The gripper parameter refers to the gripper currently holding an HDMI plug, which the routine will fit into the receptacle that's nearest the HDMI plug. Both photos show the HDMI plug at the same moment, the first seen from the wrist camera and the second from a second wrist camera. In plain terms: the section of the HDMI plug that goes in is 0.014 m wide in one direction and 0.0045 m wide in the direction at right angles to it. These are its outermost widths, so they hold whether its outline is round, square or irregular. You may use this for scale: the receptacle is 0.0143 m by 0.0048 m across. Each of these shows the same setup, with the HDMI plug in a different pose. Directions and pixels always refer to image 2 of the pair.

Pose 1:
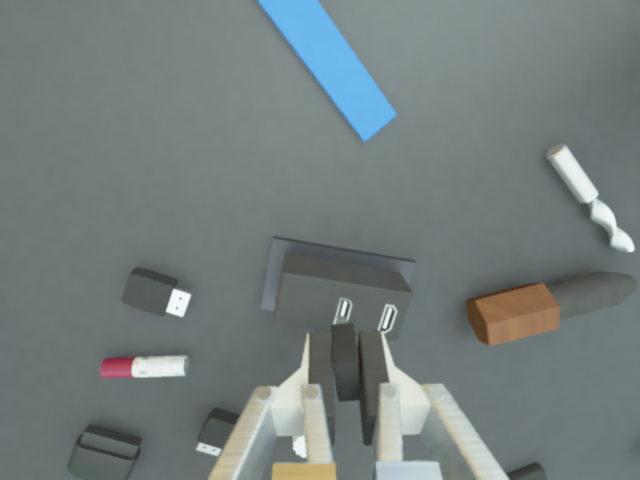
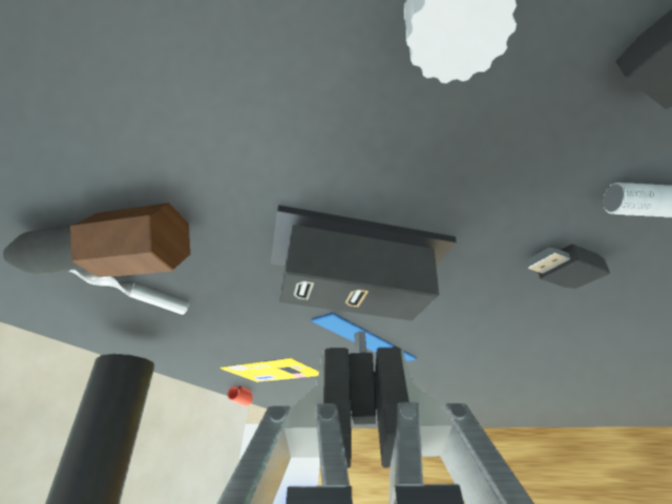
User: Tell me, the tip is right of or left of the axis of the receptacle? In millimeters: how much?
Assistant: right, 2.3 mm

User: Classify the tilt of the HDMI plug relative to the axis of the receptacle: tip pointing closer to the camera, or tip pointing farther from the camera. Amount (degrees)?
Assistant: farther, 0.3°
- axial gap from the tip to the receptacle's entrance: 16.0 mm

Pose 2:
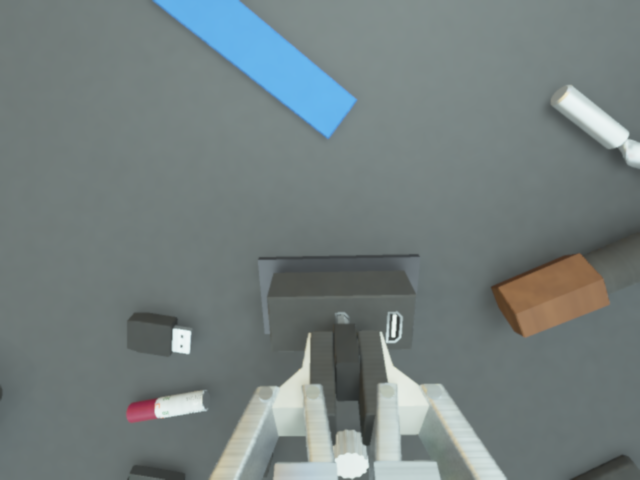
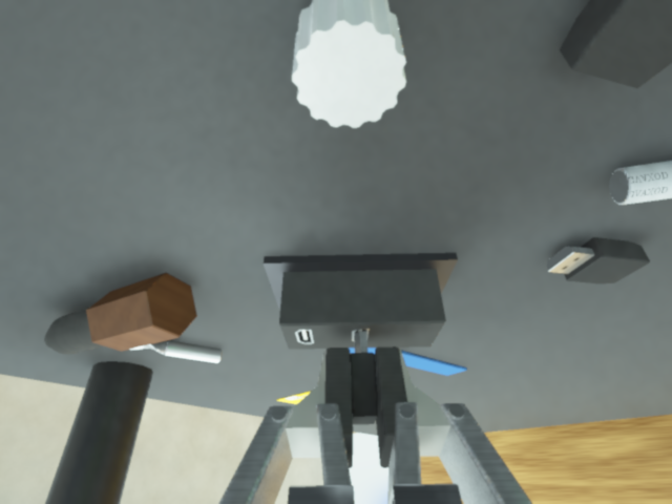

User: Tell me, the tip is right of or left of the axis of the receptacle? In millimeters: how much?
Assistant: 0.0 mm

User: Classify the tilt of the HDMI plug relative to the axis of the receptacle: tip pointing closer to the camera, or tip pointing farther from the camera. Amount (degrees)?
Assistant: 0.0°
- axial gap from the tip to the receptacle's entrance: 0.6 mm
